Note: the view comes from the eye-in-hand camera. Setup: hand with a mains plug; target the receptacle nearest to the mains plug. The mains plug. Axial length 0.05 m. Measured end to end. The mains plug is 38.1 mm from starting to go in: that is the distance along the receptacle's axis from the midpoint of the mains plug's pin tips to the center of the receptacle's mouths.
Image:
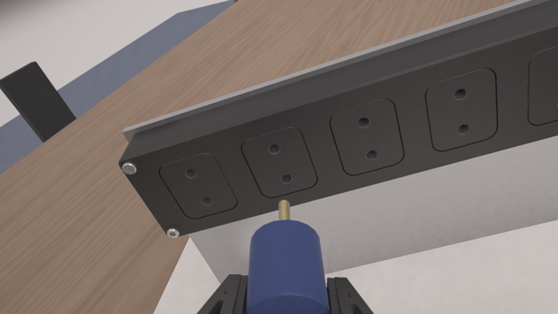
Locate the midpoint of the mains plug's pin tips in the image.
[283, 220]
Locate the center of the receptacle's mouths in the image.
[280, 164]
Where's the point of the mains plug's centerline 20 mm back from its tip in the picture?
[285, 258]
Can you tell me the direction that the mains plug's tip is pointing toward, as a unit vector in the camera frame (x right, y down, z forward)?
[-0.02, -0.56, 0.83]
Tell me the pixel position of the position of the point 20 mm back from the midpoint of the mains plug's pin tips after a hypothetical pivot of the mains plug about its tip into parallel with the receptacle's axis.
[285, 258]
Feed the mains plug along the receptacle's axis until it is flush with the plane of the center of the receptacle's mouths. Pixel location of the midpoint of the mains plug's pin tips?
[281, 167]
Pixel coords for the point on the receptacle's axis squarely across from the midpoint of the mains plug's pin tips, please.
[282, 217]
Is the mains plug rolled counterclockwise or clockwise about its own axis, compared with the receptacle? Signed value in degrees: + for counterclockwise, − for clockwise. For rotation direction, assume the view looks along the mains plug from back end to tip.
-19.0
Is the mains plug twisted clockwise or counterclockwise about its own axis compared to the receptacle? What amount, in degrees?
Clockwise, 19.0°
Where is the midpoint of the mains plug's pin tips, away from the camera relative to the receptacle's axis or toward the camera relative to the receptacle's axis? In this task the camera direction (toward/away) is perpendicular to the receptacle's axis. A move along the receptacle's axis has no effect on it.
Away
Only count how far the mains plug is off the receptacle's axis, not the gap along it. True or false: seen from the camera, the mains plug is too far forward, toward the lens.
False
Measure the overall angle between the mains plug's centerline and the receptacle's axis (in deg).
0.0°
